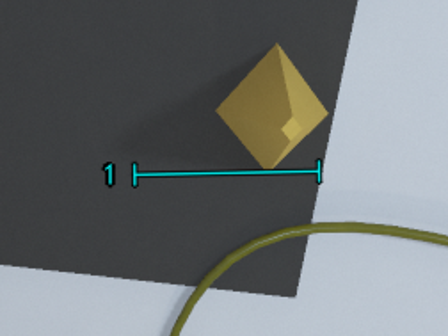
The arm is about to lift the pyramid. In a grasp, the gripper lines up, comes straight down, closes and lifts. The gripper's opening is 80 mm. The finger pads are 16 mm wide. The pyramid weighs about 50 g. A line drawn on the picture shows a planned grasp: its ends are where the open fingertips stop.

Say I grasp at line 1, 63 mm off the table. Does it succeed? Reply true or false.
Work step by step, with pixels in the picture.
Open fingertips: [134, 174] and [319, 171]
Way in: clear.
Between the pads: nothing. They close 1 mm to the side of it.
Answer: false
